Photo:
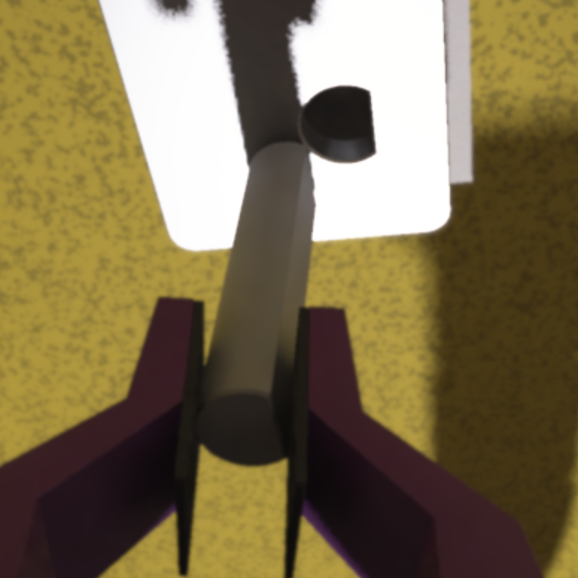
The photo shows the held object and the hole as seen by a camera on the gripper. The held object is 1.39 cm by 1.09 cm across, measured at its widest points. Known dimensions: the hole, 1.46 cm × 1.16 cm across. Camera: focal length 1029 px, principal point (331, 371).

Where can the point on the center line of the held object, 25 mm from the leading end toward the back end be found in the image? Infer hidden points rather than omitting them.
(274, 264)

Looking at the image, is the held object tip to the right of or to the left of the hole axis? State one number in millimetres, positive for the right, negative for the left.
-9.1

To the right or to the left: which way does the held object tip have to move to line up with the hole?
right

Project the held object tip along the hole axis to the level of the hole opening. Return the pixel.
(289, 173)

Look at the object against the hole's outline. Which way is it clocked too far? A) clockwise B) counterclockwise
B

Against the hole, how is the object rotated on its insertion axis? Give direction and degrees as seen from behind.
Anticlockwise 2°

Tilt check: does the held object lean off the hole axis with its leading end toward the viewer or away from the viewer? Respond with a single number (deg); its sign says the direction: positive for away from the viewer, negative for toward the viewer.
6

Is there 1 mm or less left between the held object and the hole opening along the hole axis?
yes

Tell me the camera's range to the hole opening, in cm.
17.2 cm

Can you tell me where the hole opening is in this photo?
(345, 125)

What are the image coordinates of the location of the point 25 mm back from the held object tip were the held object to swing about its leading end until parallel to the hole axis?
(283, 278)

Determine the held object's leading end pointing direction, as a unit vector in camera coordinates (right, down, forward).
[0.05, -0.67, 0.74]

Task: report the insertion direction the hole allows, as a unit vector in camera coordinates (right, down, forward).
[0.01, -0.75, 0.67]

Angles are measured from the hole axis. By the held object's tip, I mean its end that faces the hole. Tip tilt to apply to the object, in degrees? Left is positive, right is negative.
+3°

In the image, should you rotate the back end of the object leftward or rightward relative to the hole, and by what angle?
Rightward, 3°

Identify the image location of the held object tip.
(288, 177)

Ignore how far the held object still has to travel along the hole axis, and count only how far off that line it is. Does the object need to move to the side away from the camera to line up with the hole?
No

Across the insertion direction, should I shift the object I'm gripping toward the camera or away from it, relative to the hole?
I should shift it toward the camera.
